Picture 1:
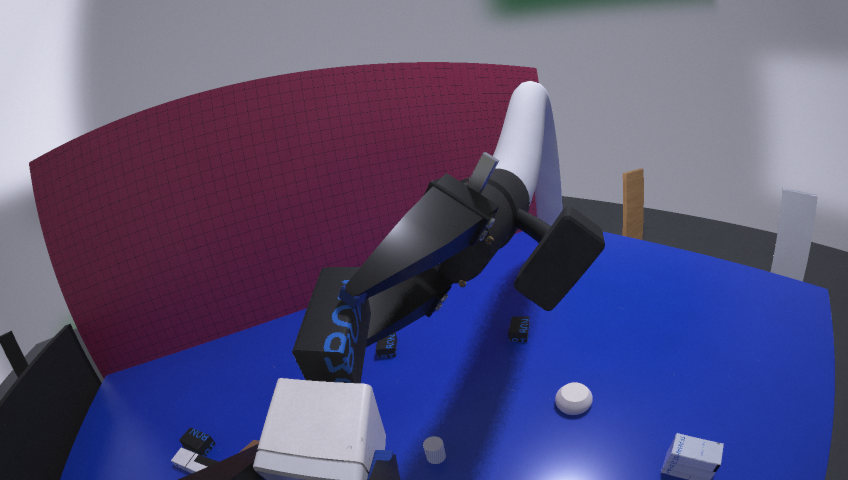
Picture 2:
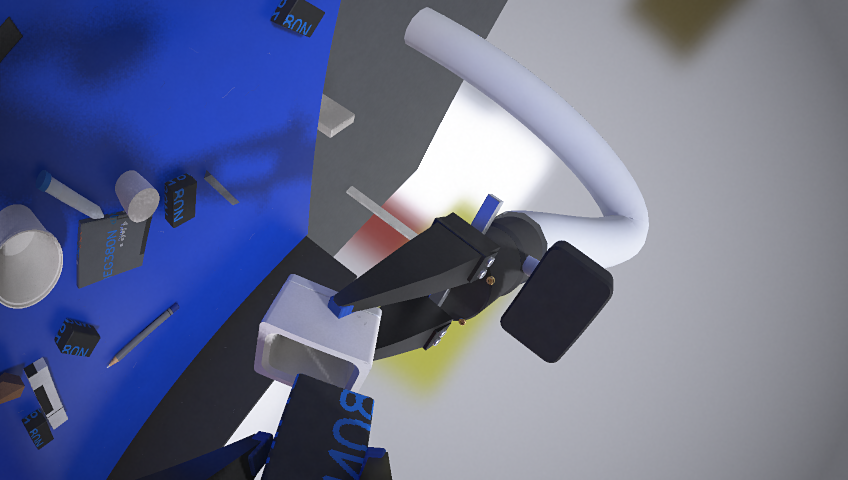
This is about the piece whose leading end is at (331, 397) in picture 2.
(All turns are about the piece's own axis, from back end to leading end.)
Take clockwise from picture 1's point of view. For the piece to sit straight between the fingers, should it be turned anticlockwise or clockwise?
clockwise
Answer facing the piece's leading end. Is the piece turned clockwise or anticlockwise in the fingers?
anticlockwise
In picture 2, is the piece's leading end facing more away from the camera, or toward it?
away
